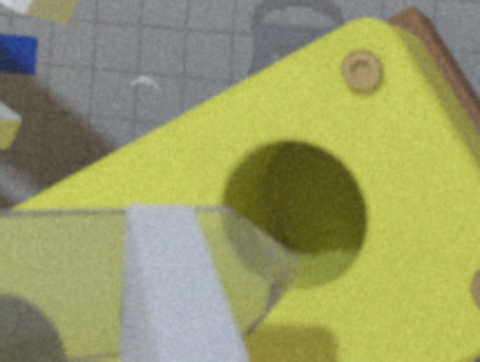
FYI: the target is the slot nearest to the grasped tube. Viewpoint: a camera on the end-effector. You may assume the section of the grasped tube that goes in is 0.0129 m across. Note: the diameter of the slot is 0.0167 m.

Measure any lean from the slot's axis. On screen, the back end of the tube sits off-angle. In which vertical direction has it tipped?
Up

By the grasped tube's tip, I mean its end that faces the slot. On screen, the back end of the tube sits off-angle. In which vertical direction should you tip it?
Down

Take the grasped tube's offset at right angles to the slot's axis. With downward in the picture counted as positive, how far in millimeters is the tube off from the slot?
+3.5 mm

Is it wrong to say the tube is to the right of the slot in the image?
No

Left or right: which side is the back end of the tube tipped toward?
Left

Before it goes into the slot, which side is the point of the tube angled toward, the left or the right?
It's angled toward the right.

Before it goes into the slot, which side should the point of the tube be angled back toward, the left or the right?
It should be angled back toward the left.
